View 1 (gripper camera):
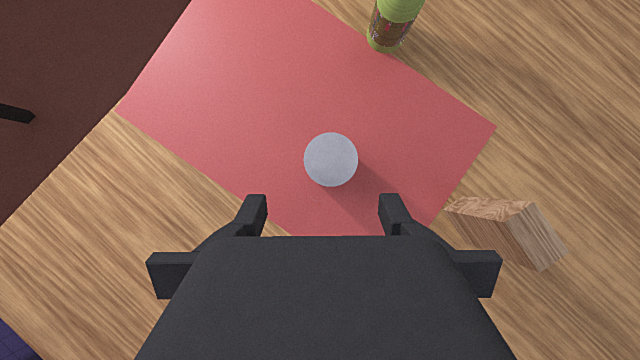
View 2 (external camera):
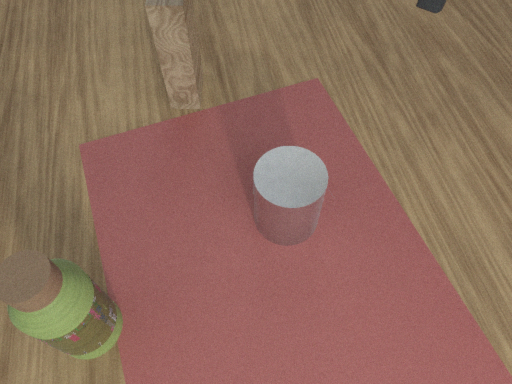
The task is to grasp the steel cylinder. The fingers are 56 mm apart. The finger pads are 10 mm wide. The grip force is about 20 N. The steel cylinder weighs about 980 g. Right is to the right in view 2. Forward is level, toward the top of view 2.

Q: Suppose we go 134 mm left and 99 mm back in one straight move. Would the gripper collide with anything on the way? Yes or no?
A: No
